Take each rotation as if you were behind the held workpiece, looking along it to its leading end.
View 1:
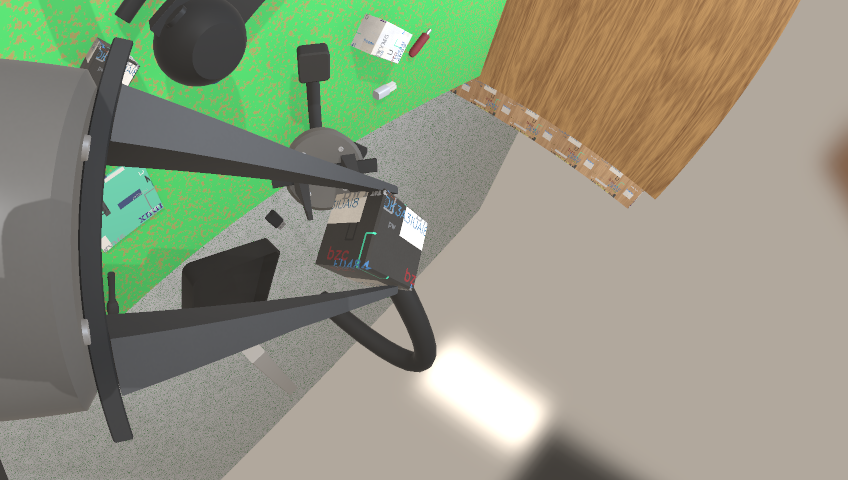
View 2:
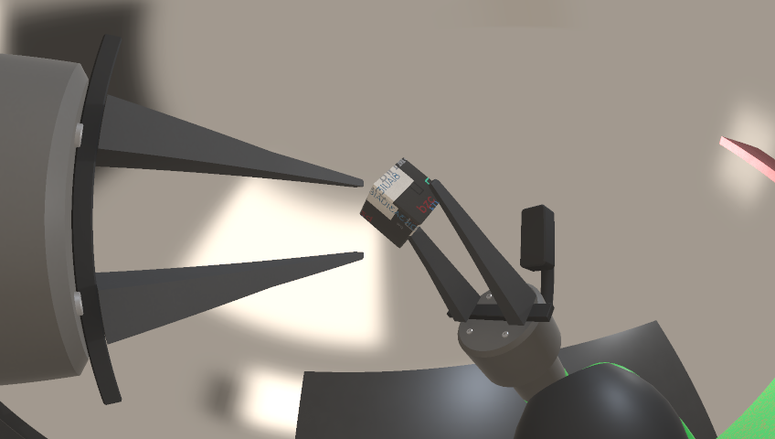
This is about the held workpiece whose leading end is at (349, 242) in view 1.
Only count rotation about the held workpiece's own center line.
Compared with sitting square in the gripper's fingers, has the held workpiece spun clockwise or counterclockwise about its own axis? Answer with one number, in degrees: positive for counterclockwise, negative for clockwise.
-22

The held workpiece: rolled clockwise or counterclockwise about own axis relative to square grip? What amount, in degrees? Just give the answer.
22° clockwise

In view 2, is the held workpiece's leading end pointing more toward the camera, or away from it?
Toward
